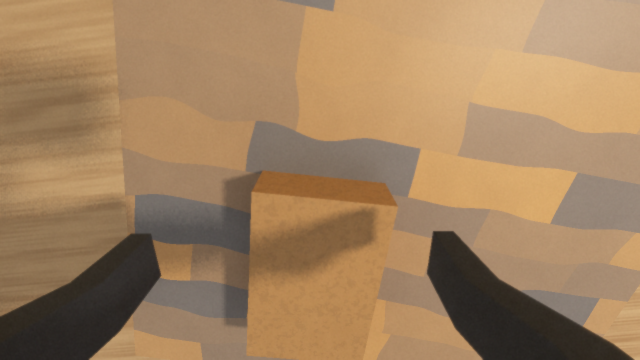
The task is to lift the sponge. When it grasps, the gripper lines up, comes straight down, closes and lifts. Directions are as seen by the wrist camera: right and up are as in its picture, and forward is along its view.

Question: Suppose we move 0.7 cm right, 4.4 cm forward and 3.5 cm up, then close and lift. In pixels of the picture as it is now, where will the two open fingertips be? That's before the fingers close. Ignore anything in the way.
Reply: [217, 165] and [412, 163]

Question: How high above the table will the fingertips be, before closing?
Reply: 0.4 cm

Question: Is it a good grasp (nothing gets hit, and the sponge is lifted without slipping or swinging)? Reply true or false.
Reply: false

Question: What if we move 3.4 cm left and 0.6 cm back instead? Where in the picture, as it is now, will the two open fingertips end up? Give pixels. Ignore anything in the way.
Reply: [46, 259] and [336, 257]

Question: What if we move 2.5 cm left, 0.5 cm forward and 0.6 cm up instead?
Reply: [95, 236] and [357, 233]

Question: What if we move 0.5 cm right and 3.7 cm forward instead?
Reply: [207, 236] and [412, 234]
